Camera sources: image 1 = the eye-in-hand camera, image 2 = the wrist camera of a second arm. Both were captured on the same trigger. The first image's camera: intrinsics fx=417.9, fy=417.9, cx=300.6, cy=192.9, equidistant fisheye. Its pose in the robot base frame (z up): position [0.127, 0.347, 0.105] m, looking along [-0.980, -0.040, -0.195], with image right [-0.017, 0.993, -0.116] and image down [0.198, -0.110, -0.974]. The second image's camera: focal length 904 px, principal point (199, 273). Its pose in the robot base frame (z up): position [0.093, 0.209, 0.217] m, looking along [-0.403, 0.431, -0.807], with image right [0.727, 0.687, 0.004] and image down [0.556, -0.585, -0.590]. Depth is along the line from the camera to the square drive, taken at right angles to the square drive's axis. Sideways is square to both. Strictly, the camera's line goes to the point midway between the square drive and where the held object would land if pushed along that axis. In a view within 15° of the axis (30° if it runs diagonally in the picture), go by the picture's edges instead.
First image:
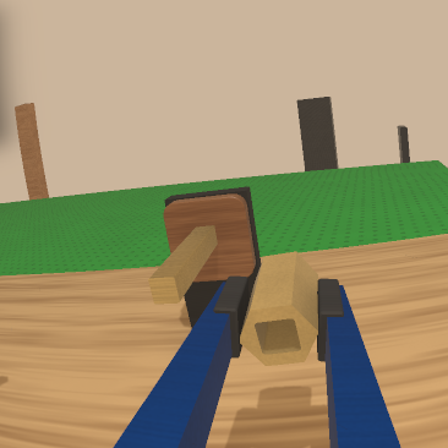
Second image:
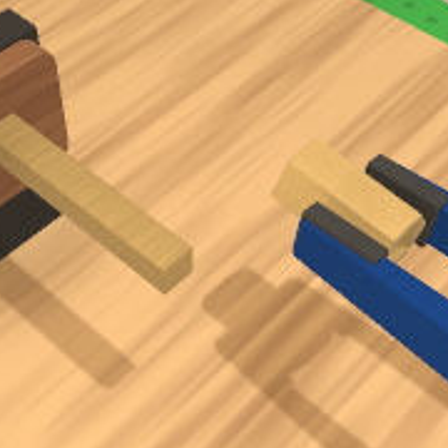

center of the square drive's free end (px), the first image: (163, 290)
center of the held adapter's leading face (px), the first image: (285, 278)
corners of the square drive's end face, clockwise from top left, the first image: (147, 278), (174, 276), (180, 303), (154, 304)
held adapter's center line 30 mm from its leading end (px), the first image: (278, 334)
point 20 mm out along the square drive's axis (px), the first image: (142, 318)
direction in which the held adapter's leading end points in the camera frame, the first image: [0.03, -0.27, 0.96]
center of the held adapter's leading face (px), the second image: (298, 171)
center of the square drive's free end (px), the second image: (178, 271)
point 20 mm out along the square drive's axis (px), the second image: (244, 322)
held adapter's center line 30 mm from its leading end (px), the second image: (395, 245)
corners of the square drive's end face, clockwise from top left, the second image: (162, 271), (192, 246), (192, 271), (163, 296)
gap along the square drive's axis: 0.1 cm
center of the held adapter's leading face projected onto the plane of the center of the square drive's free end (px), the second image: (295, 169)
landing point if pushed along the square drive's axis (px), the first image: (286, 277)
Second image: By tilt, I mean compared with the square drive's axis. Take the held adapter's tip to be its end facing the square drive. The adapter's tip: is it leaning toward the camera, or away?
toward
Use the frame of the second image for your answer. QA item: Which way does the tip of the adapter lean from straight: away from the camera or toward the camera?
The tip leans 3° toward the camera.
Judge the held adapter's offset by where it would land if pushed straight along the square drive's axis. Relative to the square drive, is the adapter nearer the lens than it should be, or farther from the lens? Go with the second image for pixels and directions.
Farther
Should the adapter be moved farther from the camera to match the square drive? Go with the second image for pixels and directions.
No
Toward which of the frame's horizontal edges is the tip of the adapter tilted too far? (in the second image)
Toward the top edge
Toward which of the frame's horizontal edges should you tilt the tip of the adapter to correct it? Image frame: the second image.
Toward the bottom edge
